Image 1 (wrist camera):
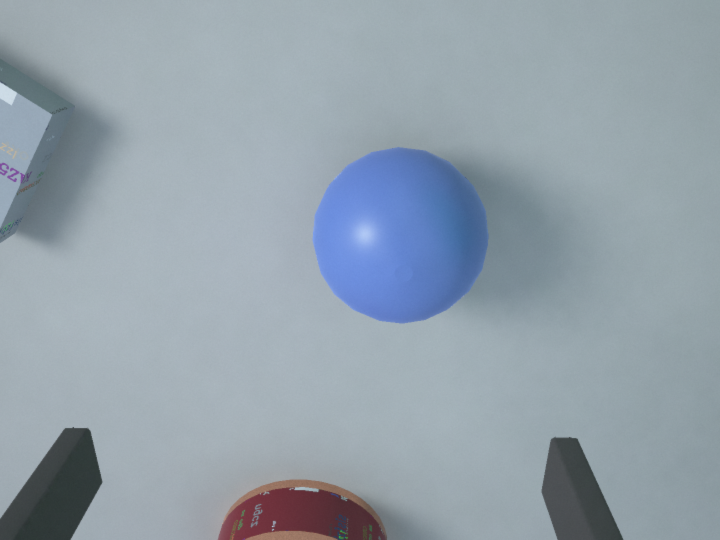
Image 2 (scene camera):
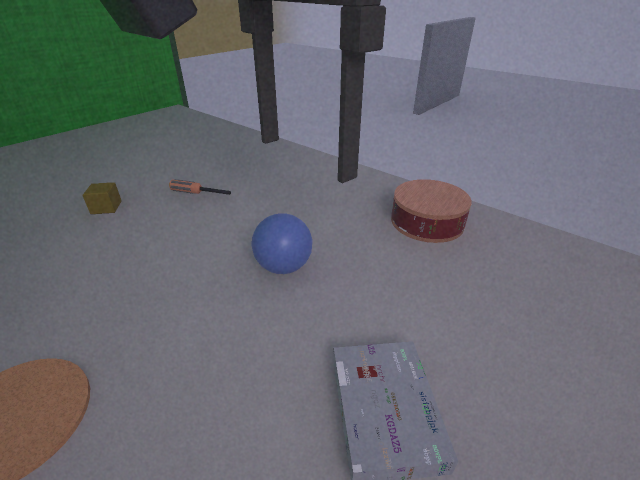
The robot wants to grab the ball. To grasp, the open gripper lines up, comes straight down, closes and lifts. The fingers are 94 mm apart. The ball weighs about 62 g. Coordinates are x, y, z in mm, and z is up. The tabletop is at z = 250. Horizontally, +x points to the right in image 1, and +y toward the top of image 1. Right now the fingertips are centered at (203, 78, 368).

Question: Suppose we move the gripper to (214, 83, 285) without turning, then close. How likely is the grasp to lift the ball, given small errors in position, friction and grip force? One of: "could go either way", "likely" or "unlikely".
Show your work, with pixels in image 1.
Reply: Open fingertips: (232, 266) and (513, 270)
Their height above the table: 35 mm
Way in: clear.
The fingers overlap it by 23 mm from their tips.
Width at the pads: 55 mm
Once gripped, the pads press on it about 15° from head-on.
Weight: about 62 g
Center of mass: (399, 236), 9 mm horizontally from the middle of where it's gripped
The pads can hold that.
Answer: likely

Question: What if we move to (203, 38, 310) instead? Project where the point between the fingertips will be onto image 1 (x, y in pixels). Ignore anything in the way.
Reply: (338, 426)

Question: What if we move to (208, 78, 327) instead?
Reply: (351, 350)

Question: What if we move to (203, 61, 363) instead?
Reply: (324, 497)

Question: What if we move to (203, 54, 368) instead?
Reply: (323, 537)

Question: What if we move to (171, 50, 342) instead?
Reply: (212, 468)

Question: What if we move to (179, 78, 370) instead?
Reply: (205, 463)

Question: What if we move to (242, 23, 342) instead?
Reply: (467, 539)
